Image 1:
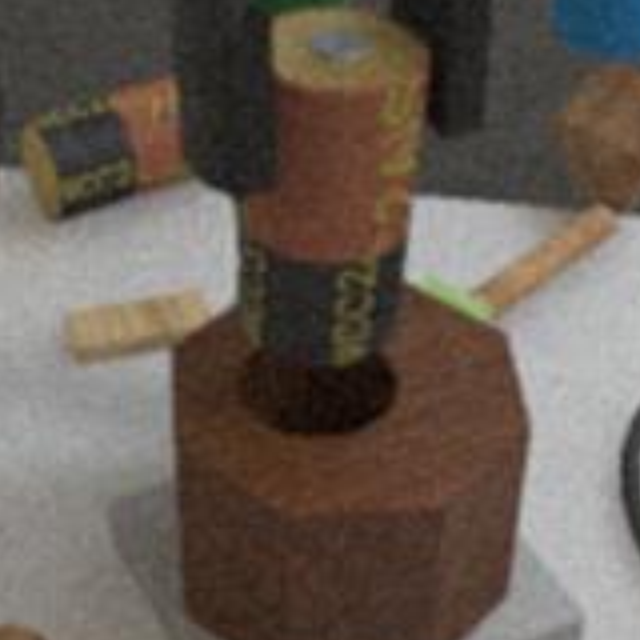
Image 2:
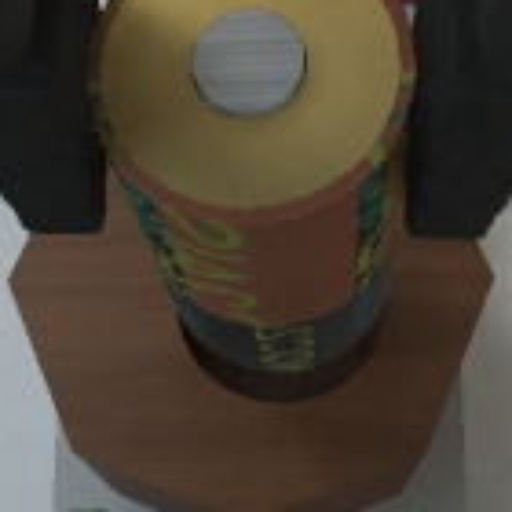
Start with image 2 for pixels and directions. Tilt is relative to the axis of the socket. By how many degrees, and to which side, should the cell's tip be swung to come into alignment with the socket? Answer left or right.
2 degrees, left
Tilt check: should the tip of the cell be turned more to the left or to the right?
left
